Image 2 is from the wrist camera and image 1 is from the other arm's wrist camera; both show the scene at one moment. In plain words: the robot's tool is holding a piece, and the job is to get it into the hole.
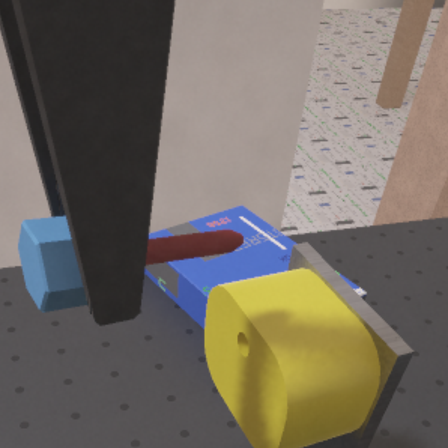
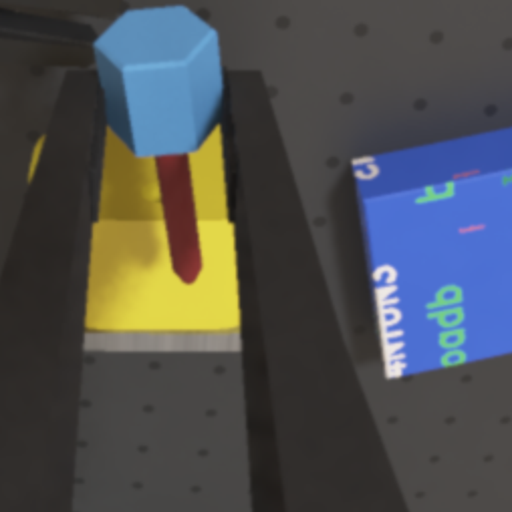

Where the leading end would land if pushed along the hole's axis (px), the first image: (248, 238)
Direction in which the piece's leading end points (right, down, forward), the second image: [0.10, 0.85, 0.52]
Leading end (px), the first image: (240, 239)
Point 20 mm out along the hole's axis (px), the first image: (167, 362)
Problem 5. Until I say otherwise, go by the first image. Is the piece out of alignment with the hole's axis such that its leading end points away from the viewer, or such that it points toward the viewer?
Away
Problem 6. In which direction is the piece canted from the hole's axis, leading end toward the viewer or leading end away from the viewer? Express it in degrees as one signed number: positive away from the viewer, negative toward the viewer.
+9
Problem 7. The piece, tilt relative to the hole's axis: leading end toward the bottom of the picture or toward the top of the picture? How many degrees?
1° down
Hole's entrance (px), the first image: (243, 344)
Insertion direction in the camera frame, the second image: [-0.01, 0.91, 0.42]
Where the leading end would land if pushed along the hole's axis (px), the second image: (189, 287)
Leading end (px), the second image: (189, 279)
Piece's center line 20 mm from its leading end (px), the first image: (158, 250)
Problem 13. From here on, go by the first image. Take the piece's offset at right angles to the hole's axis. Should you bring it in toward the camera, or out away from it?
Out away from it
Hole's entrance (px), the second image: (158, 192)
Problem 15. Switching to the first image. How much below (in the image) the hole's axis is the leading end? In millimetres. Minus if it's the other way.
-23.2
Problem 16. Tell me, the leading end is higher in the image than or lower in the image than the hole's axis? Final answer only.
Higher
